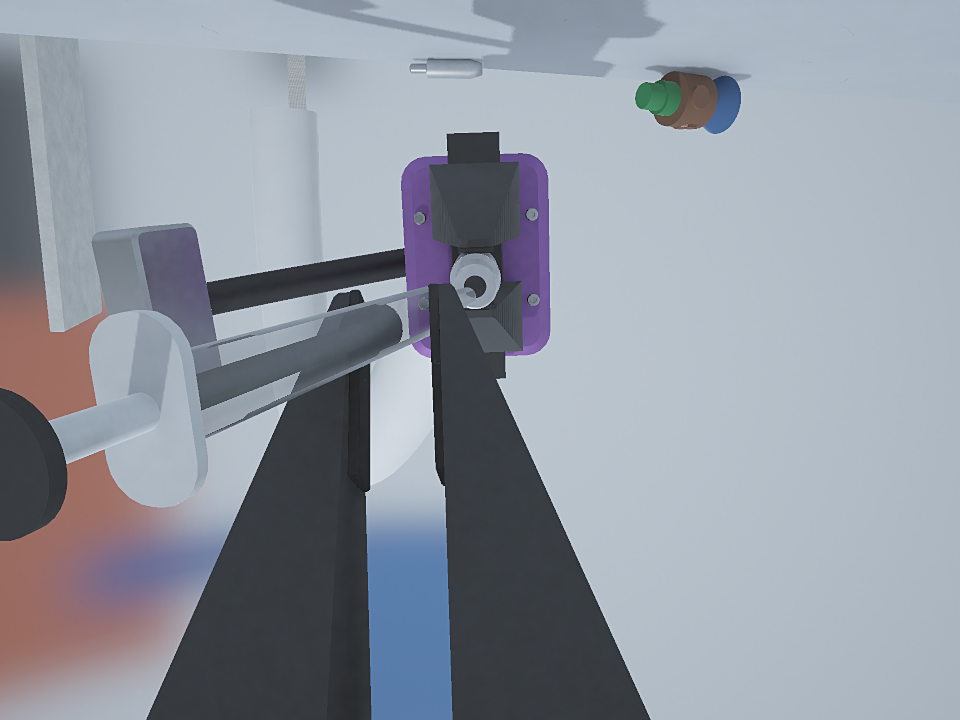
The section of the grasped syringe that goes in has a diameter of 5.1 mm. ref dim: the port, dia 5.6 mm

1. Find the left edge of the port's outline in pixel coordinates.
[463, 286]
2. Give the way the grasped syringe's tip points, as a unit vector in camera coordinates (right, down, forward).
[0.27, -0.19, 0.94]
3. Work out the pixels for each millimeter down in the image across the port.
4.1
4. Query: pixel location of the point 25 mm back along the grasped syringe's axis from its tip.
[430, 309]
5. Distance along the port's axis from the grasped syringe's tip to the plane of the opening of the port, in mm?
Hard to tell when looking along the axis: roughly 1 to 20 mm. A side view would help.
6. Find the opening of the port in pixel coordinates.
[475, 286]
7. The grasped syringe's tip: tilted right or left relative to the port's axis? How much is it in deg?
16 degrees right
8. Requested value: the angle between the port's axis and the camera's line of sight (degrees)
6
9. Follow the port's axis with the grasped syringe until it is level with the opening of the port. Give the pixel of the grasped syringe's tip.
[468, 289]
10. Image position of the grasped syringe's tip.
[467, 296]
